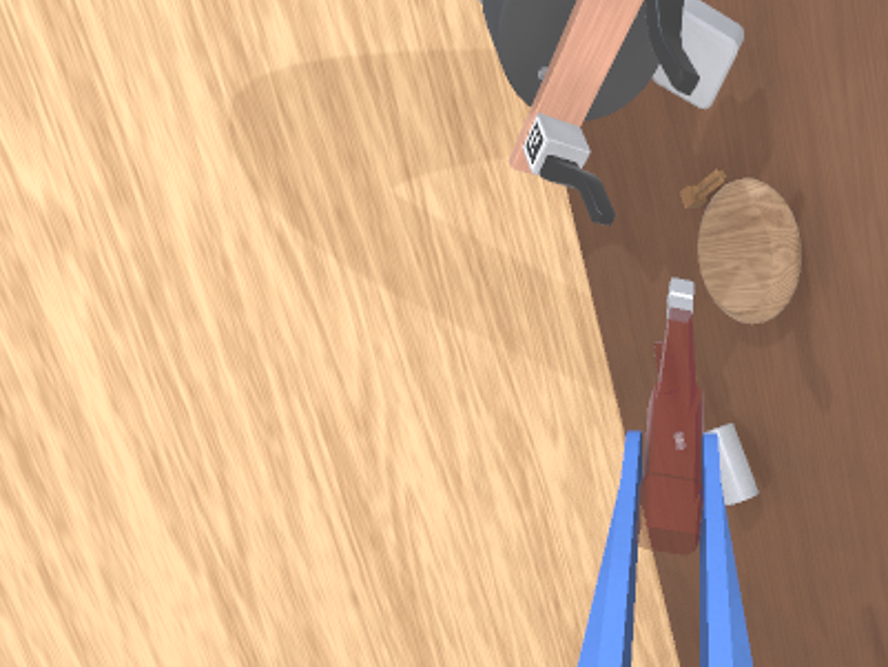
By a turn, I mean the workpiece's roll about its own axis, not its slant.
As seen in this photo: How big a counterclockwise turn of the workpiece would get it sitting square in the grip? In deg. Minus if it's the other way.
12

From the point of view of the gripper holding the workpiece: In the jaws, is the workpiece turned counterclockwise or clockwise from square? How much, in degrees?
12° clockwise

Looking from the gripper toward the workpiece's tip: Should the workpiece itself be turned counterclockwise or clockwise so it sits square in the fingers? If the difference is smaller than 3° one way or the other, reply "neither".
counterclockwise

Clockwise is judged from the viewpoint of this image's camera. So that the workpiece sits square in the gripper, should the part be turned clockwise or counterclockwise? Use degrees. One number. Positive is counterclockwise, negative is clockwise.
12

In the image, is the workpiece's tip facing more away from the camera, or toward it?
away
